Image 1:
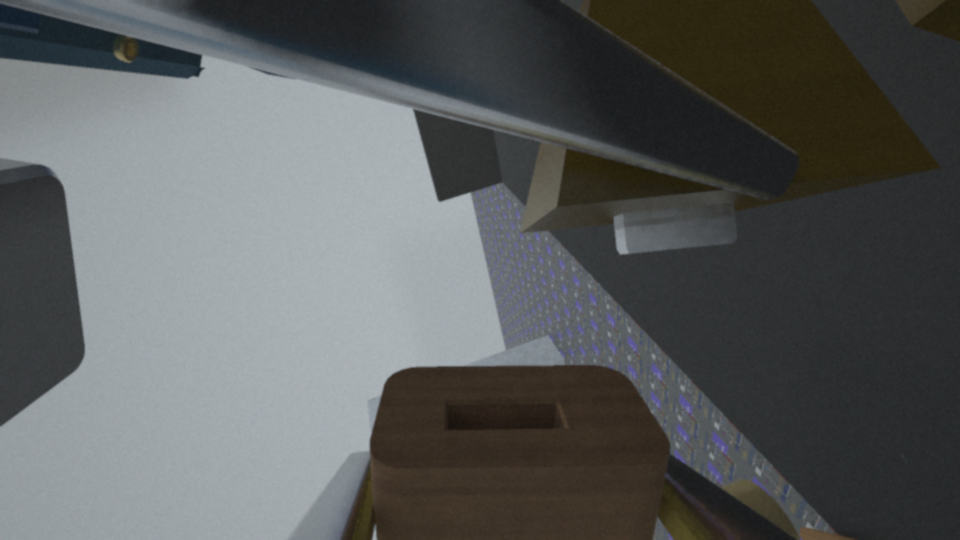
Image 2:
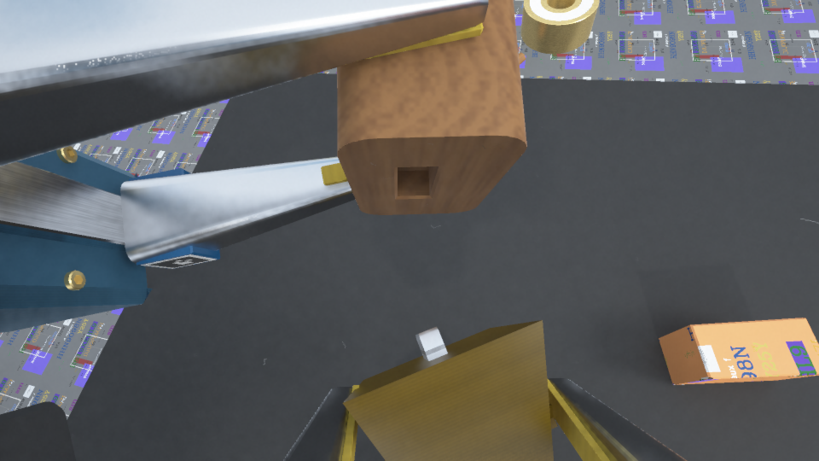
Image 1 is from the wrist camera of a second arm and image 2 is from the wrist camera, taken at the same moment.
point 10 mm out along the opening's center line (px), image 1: x=506, y=367
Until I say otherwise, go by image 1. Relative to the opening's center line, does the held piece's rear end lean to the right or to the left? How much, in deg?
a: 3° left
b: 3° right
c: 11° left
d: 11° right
c
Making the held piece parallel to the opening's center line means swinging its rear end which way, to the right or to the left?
right
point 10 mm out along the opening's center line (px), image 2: x=417, y=233
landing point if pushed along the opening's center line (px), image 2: x=420, y=214
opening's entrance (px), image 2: x=415, y=185
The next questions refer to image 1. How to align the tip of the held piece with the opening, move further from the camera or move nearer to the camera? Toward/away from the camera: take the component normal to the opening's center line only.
nearer
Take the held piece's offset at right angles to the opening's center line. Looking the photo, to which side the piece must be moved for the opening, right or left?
Left
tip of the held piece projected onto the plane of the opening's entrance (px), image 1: x=649, y=403
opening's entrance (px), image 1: x=504, y=413
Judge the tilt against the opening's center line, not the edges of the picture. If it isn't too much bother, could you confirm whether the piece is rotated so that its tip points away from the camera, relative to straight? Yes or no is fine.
No
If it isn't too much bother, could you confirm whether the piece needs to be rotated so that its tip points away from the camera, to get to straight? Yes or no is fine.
Yes
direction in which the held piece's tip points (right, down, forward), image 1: [0.10, 0.99, 0.01]
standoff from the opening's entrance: 31 mm
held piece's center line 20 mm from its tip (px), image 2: x=455, y=408
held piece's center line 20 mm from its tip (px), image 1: x=664, y=132
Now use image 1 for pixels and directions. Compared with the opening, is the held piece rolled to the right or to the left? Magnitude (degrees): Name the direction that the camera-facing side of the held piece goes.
1° left
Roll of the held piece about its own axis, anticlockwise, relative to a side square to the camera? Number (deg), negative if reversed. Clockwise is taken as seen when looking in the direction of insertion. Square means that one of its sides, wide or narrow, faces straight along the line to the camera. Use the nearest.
24
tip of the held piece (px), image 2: x=425, y=331
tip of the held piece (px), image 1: x=675, y=248
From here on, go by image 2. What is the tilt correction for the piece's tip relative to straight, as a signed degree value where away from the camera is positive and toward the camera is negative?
-5°
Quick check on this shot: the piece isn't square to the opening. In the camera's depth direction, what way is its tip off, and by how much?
Away from the camera, 5°
